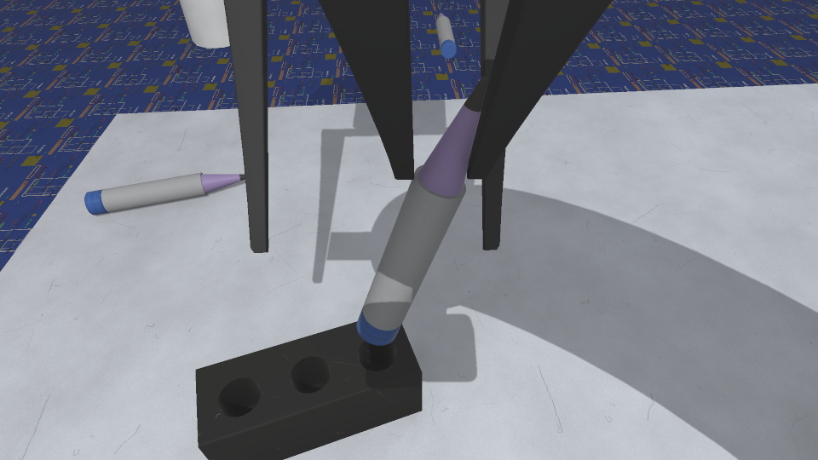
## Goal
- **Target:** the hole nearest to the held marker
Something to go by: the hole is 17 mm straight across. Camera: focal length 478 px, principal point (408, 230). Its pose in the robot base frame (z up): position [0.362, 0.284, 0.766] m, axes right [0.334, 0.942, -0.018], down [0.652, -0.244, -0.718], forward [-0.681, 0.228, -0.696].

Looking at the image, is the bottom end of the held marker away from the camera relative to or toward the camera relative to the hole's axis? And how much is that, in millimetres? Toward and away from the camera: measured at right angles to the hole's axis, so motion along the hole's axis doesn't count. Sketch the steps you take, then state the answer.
Bottom at (376, 329), hole at (376, 353)
Gap along the axis ≈ 22.8 mm
Pushed straight in, it lands at (379, 359)
Its miss has a component of 6.8 px toward the camera
Scale that way ≈ 2.04 px/mm
Offset = 6.8 / 2.04 = 3.3 mm
Final answer: Toward, 3.3 mm

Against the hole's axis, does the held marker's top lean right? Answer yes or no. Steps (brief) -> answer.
Bottom at (376, 329)
50 mm back along its center line: (414, 240)
If it were straight, that would be at (366, 241)
The difference has a component of 48.7 px right
At about 3.05 px/mm, that's 48.7 / 3.05 = 16.0 mm
Its top leans asin(16.0 / 50) = 19° that way, so its bottom points left
Final answer: Yes

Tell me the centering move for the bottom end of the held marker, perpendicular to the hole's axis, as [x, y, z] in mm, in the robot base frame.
[-3.4, -0.2, 0.0]

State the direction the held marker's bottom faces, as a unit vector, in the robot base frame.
[-0.06, -0.31, -0.95]

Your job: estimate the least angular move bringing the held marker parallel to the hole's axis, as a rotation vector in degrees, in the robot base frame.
[18, -3, 0]

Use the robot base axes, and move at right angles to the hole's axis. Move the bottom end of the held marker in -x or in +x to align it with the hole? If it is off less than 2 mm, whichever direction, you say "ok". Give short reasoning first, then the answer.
Move right ≈ -0.9 mm, along [0.19, 0.98, 0.00]
Move away from the camera ≈ 3.3 mm, along [-0.98, 0.19, 0.00]
x: -0.9 × 0.19 + 3.3 × -0.98 = -3.4 mm
Final answer: -x
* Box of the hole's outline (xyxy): [357, 336, 396, 370]
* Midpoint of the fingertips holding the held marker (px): (440, 174)
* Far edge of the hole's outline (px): (374, 336)
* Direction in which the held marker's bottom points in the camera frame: [-0.30, 0.72, 0.63]
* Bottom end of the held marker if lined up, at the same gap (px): (373, 322)
